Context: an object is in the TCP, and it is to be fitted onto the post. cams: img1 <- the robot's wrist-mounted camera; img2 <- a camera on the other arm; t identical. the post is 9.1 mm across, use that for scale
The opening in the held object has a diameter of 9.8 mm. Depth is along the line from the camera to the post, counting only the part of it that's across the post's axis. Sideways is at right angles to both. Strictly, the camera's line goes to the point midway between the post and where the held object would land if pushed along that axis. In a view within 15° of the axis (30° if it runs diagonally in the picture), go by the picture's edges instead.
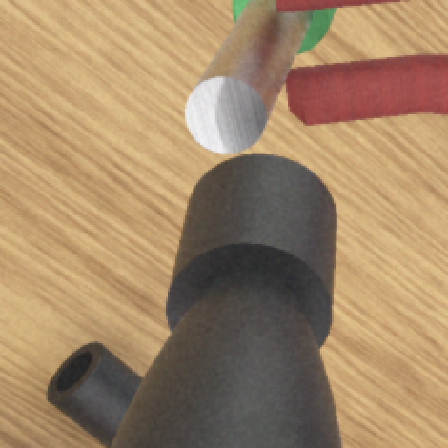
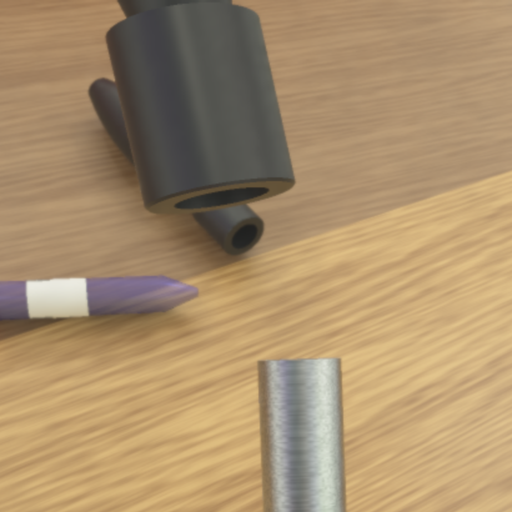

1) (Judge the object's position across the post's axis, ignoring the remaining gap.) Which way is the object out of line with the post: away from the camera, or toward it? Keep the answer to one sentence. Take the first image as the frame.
It is out of line away from the camera.
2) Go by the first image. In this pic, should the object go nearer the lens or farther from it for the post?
Nearer
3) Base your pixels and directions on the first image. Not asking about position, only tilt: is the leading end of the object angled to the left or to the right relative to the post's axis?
Left
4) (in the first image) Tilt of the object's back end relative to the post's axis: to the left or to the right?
Right
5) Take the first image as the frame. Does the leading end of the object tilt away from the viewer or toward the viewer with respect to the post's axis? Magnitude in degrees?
Toward, 8 degrees
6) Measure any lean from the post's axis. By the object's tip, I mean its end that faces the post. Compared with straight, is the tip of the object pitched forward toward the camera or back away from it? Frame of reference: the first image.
The tip is pitched forward toward the camera.
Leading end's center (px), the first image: (262,217)
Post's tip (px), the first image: (225,115)
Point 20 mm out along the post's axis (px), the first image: (194,175)
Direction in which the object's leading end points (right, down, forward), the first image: [-0.07, -0.51, 0.86]
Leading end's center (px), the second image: (222,198)
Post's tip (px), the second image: (299,359)
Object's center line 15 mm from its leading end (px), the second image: (189,53)
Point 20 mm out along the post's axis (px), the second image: (292,175)
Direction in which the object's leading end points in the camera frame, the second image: [0.20, 0.98, 0.07]
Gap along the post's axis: 17.0 mm
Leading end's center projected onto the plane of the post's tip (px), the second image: (228,362)
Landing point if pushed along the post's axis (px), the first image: (282,163)
